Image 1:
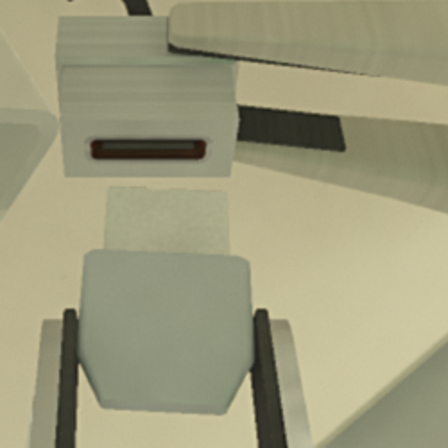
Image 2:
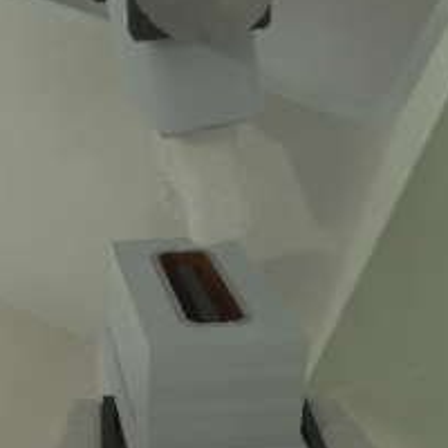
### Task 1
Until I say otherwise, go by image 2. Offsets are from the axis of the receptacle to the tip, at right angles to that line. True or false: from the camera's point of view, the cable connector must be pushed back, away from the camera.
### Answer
True
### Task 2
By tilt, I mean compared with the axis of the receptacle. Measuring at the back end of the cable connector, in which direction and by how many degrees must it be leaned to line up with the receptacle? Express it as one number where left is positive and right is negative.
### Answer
-11°
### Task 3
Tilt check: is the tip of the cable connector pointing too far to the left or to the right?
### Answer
right
